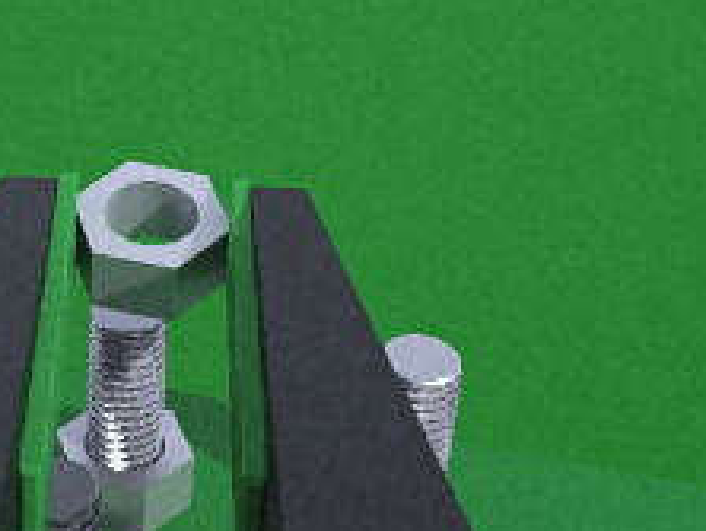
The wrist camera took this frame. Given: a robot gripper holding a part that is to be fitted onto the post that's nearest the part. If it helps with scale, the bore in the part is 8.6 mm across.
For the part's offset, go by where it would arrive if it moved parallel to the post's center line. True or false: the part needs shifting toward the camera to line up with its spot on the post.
False
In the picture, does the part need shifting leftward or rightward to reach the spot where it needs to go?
It needs shifting leftward.
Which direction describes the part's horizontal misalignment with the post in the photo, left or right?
Right
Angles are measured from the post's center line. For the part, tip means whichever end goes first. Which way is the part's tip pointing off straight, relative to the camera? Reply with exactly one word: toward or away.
away
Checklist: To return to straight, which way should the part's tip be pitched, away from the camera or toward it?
The tip should be pitched 9° toward the camera.
